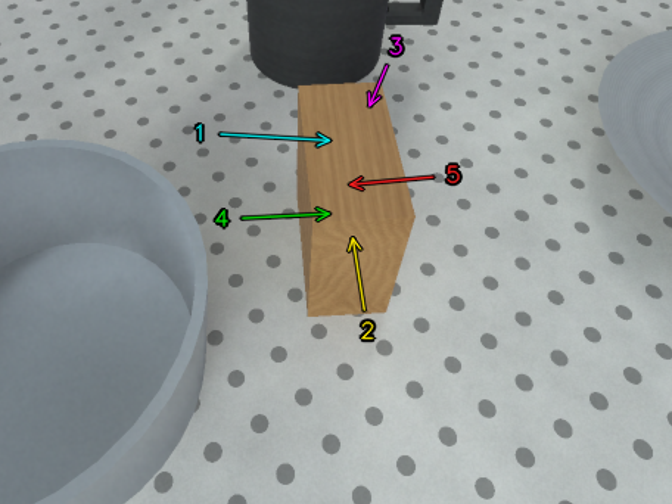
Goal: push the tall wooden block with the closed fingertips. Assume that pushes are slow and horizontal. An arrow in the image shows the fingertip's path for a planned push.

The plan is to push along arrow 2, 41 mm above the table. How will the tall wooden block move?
It slides along with almost no turn.
